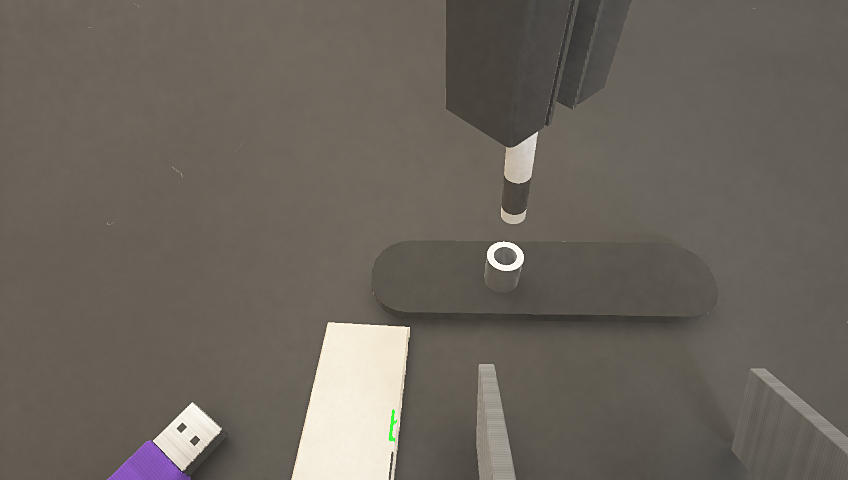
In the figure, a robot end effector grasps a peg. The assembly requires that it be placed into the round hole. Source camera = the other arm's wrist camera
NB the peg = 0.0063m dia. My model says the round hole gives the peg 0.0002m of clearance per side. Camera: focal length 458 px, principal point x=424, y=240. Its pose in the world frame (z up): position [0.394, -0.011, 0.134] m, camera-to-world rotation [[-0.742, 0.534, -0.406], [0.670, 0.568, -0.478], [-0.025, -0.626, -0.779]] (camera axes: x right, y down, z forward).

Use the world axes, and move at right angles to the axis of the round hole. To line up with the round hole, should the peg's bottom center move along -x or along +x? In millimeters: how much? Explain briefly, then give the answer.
Move right ≈ 0.0 mm, along [-0.55, 0.84, 0.00]
Move to the far side ≈ 0.0 mm, along [-0.84, -0.55, 0.00]
x: 0.0 × -0.55 + 0.0 × -0.84 = 0.0 mm
Answer: 0.0 mm
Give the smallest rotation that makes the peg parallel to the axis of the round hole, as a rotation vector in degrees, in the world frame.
[-1, -4, 0]
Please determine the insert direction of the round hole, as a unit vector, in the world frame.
[0.00, 0.00, -1.00]
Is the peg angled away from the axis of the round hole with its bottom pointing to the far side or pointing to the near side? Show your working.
If it were straight, the peg would be seen about 43° from end-on
It's seen about 40° from end-on
Its top leans 43 - 40 = 3° to the near side, so its bottom points to the far side
Answer: Far side
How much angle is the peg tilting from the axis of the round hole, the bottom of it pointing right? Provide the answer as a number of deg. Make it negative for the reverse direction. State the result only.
3
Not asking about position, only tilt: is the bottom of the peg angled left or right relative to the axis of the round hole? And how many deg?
Right, 3°
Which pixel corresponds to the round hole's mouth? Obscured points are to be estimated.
x=505, y=255
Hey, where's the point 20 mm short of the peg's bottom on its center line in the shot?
x=519, y=157
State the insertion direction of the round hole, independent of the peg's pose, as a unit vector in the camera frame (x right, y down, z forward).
[0.02, 0.63, 0.78]
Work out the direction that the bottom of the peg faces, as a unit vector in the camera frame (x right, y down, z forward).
[0.08, 0.60, 0.80]
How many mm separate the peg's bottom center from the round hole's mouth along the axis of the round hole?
17.9 mm
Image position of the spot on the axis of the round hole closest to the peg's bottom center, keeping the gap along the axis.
x=513, y=214
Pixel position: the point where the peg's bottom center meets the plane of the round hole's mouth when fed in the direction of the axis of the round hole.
x=505, y=255
